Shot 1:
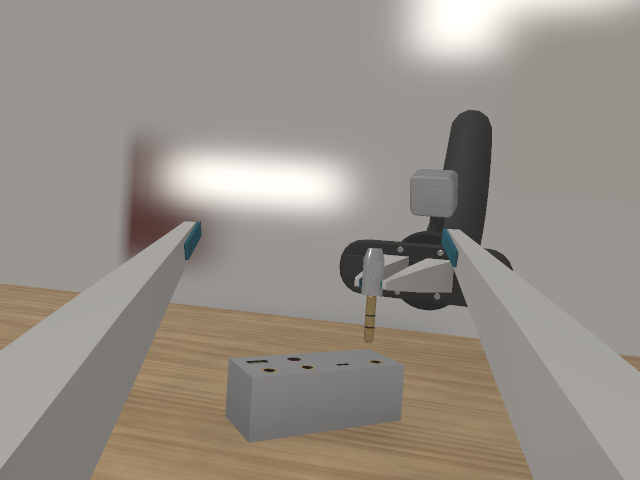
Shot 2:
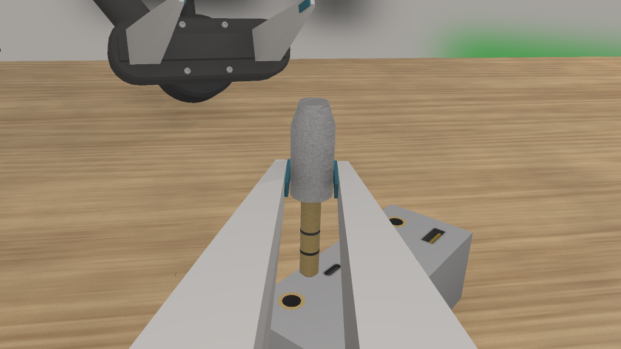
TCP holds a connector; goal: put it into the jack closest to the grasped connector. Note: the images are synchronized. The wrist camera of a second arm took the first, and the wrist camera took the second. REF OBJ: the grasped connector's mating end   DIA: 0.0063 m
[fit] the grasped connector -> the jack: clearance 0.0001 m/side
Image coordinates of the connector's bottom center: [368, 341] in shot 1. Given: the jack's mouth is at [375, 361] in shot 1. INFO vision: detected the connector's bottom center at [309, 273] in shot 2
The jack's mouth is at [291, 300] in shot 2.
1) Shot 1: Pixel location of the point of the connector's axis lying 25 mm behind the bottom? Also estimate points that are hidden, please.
[371, 302]

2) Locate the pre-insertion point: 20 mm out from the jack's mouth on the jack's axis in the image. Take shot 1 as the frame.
[377, 330]

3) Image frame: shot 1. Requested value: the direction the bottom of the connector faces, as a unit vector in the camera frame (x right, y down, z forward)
[-0.07, 1.00, 0.03]

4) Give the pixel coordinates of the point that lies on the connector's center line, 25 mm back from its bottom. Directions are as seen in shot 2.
[310, 207]

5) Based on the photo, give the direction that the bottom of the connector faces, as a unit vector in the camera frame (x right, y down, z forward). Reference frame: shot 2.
[-0.03, 0.91, 0.41]

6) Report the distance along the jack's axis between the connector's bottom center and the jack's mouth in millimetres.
11.9 mm

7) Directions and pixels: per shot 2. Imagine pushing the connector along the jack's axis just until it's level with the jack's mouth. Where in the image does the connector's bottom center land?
[308, 301]

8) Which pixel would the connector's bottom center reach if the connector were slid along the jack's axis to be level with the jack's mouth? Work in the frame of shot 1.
[367, 360]

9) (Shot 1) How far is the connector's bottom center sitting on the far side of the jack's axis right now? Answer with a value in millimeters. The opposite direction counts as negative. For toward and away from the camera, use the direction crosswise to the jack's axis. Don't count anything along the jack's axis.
2.1

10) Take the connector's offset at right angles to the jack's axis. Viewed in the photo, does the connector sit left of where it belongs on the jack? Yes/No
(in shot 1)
Yes

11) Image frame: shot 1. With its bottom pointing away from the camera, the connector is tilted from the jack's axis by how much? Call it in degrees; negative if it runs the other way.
0
